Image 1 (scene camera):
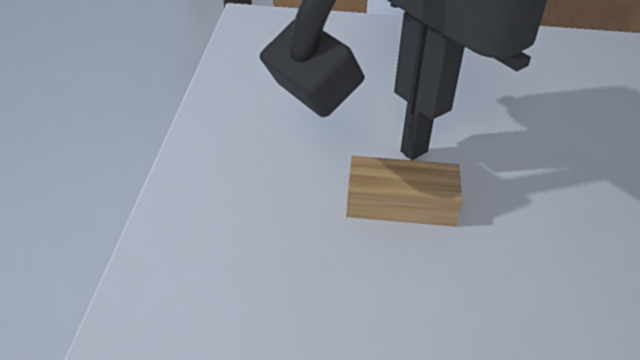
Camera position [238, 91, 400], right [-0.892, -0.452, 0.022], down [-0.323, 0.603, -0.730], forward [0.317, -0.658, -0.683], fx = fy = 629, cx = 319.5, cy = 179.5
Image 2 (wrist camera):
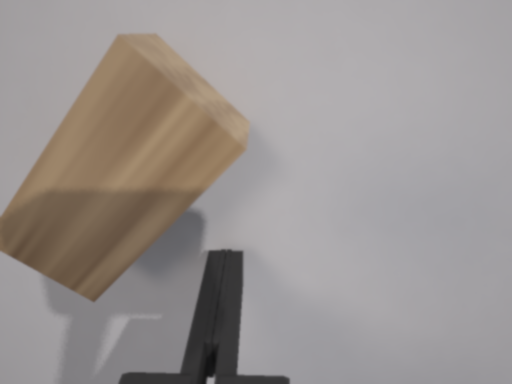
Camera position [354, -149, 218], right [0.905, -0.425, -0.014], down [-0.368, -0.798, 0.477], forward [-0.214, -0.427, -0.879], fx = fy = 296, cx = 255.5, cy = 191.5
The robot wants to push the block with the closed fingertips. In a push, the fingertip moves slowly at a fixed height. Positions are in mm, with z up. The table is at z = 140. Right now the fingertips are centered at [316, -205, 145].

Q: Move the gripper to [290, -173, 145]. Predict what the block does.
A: It slides, and turns clockwise by about 30° (seen from above).

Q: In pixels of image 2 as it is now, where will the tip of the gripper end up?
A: [100, 219]

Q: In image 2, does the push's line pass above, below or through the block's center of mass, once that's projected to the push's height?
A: Below it

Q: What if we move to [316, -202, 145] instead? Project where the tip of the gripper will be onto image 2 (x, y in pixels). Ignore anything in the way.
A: [222, 258]
